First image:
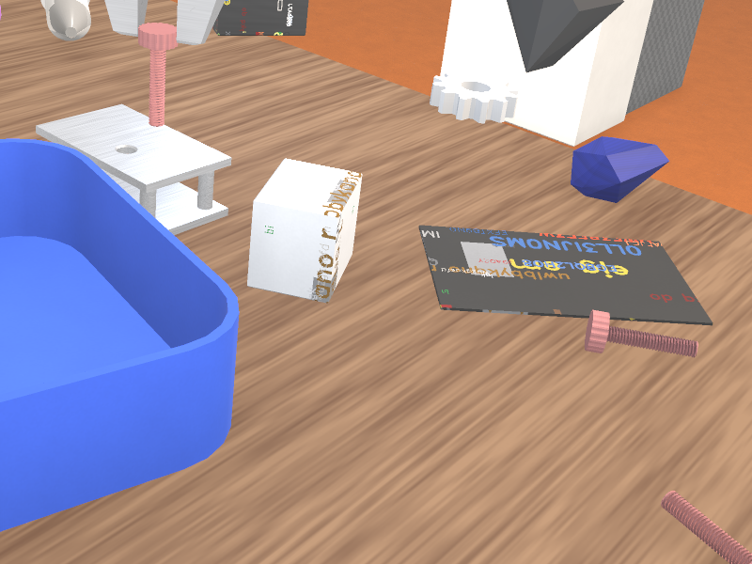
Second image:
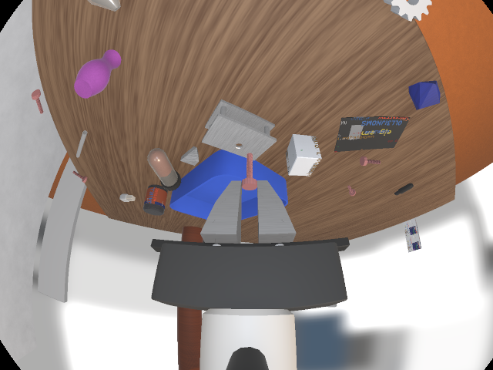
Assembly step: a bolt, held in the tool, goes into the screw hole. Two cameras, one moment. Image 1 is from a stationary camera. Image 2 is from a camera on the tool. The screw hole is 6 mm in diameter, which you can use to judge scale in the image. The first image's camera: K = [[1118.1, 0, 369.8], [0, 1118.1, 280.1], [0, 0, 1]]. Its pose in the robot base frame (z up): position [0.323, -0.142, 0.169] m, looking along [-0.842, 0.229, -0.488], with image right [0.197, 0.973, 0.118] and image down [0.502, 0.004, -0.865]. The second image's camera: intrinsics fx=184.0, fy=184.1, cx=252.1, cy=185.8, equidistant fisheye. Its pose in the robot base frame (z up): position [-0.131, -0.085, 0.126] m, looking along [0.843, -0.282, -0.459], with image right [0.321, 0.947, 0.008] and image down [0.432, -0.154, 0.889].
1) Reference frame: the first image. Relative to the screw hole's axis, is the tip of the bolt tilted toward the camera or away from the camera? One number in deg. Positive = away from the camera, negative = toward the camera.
0
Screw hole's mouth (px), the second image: (239, 146)
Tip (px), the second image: (249, 154)
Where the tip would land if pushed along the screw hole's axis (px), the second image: (249, 145)
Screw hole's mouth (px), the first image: (126, 149)
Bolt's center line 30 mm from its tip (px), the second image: (249, 185)
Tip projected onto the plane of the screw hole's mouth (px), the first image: (155, 153)
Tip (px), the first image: (156, 123)
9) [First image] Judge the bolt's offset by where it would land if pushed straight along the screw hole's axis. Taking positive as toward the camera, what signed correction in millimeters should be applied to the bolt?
-2 mm
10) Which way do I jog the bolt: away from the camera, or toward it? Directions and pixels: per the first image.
away
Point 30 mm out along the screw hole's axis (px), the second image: (237, 175)
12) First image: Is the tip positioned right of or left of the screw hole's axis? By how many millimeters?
Right, 9 mm
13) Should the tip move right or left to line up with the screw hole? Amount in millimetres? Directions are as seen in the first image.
Left, 9 mm
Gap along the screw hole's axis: 10 mm
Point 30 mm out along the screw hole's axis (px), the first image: (127, 59)
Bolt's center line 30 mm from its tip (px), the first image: (158, 31)
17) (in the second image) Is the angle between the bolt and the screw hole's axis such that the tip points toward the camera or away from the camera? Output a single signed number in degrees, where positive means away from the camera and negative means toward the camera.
0
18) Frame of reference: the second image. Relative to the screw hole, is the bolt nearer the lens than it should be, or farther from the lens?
Nearer
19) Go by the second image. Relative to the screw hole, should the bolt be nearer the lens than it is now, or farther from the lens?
Farther
